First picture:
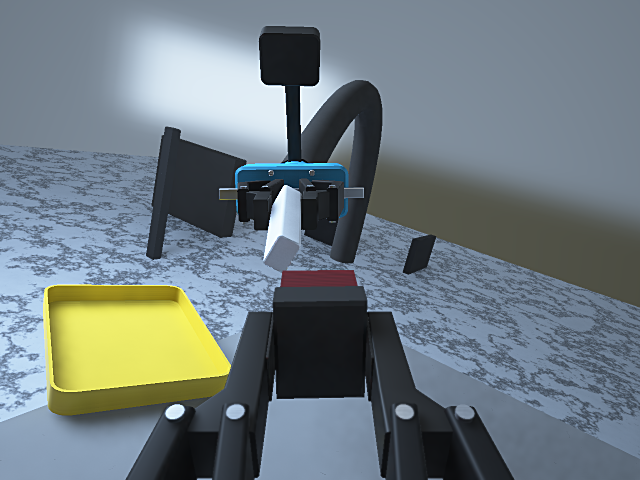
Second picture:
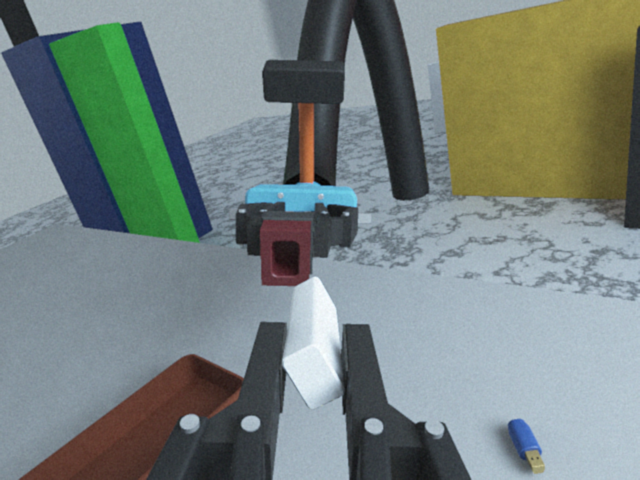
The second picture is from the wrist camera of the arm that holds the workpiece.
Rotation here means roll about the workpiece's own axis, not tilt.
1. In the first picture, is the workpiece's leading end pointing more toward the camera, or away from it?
Toward

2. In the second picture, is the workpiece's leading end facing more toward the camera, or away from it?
Away

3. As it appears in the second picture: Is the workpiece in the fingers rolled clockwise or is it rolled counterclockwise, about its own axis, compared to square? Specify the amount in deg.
Counterclockwise, 30°
